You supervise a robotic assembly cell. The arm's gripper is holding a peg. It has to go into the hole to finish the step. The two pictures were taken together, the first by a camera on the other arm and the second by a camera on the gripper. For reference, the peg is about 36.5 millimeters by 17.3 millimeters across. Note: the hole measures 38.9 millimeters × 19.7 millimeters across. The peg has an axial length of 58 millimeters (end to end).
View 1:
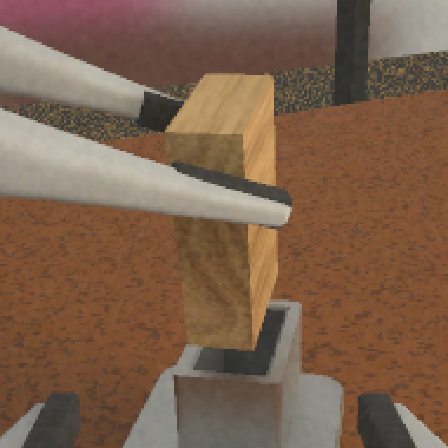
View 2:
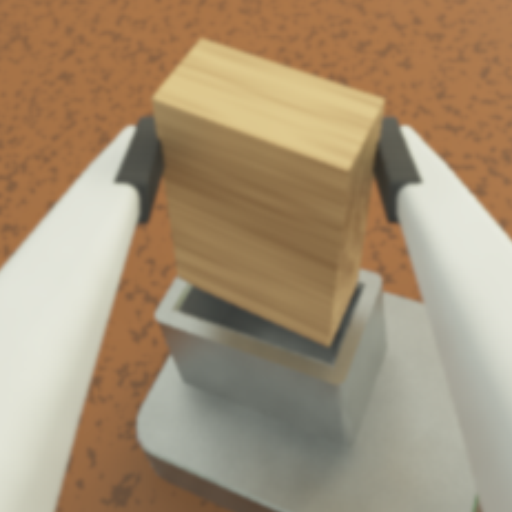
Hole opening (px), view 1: (242,335)
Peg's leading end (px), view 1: (235,306)
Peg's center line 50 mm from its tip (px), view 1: (224,135)
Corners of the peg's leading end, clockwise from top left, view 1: (219,269), (277,273), (253,351), (187,344)
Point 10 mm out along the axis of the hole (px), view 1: (241,303)
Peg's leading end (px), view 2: (268,279)
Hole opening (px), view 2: (267,297)
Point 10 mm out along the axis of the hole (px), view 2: (261,271)
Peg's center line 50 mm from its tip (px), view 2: (268,130)
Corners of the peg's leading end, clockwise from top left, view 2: (215,219), (358,279), (328,347), (178,278)
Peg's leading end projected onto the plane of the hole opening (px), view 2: (274,304)
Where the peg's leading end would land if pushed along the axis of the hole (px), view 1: (236,339)

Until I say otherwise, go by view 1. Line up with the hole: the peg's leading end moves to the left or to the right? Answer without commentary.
Right

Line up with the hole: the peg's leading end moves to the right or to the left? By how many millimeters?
Right, 2 mm

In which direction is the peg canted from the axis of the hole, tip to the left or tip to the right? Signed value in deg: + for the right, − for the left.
2

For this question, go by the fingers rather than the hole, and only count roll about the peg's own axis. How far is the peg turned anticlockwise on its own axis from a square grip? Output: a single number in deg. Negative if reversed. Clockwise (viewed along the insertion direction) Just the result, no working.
-26

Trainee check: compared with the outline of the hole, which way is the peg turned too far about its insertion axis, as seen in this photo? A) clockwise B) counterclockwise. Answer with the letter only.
A

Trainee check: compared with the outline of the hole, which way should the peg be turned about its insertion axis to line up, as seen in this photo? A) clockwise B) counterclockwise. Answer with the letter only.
B

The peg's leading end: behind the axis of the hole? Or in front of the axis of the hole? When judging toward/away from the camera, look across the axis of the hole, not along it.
In front

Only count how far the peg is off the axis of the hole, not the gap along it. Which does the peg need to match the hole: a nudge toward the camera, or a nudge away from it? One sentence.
It needs a nudge away from the camera.

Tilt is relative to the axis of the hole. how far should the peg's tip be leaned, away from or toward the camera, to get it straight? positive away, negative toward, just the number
-9°

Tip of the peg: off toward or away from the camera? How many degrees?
Away, 9°
